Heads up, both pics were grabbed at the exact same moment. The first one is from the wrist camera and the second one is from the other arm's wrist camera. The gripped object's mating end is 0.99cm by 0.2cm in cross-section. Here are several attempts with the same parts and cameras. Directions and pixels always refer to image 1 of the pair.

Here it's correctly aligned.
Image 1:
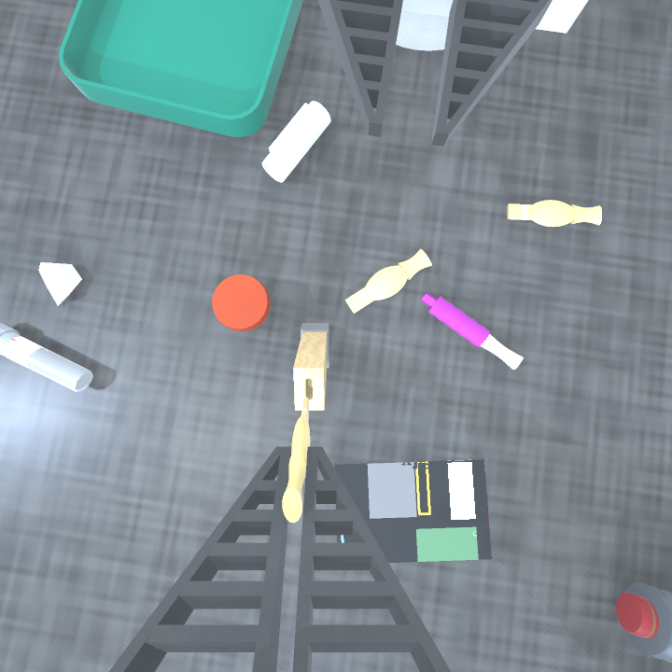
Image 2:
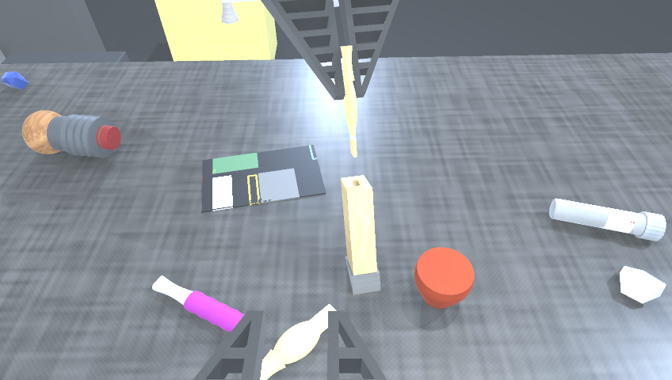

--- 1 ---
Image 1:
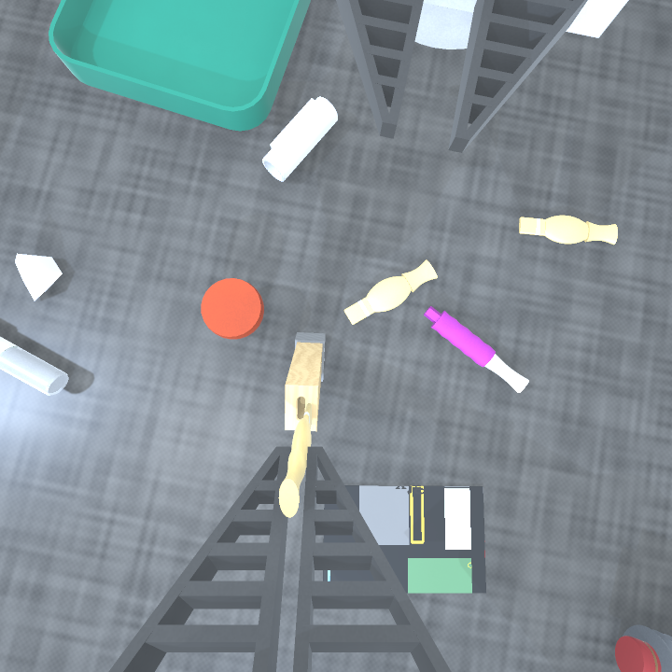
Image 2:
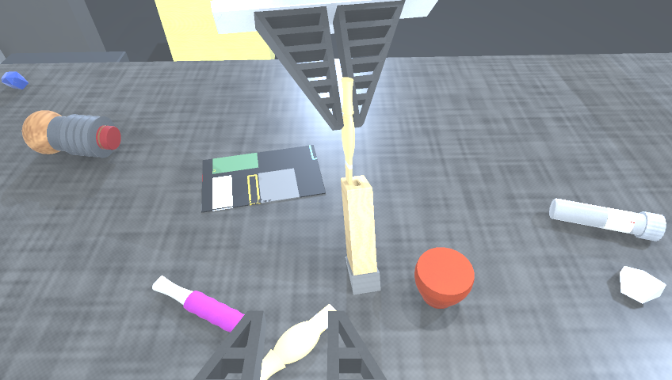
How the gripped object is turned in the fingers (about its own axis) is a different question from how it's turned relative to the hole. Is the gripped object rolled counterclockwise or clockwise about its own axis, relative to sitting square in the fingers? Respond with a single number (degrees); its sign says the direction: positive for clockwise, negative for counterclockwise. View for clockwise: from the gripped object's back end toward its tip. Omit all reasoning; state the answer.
0
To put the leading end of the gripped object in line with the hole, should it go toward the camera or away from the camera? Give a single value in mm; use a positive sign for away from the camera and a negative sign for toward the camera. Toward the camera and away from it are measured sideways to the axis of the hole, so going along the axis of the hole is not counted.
-1.3
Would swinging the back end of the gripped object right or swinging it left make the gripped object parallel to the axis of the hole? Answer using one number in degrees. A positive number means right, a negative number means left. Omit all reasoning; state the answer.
+3

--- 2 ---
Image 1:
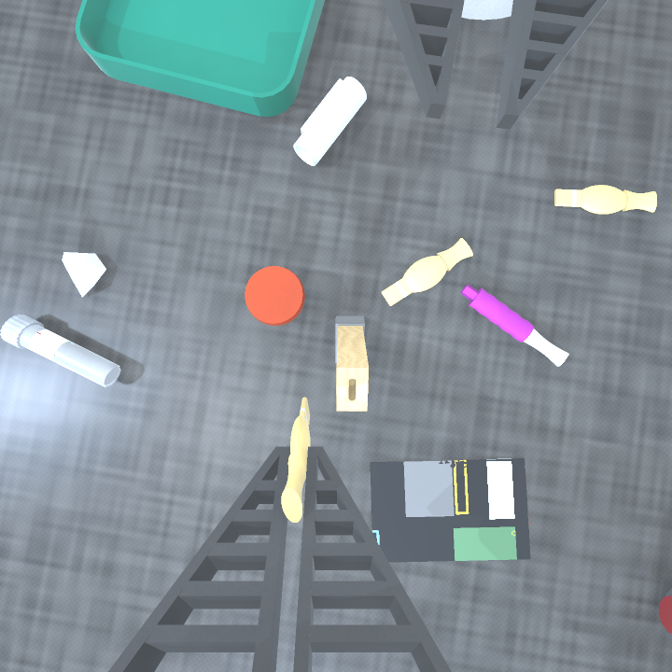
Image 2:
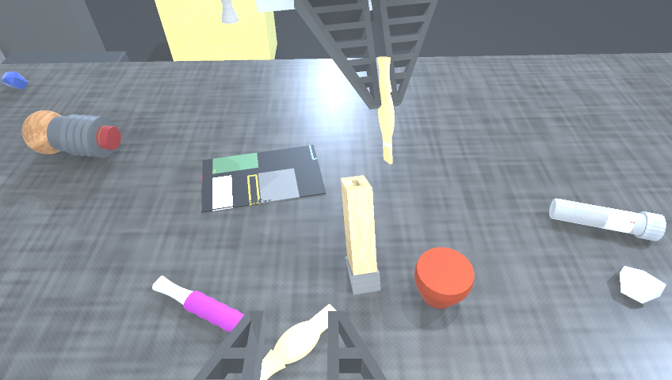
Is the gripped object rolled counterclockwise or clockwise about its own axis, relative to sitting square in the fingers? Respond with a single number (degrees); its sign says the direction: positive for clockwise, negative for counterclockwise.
-8
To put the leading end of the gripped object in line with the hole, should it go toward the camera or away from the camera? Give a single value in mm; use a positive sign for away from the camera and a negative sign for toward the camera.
-4.1
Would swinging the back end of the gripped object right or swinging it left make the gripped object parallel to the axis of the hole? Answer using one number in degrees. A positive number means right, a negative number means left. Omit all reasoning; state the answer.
-1
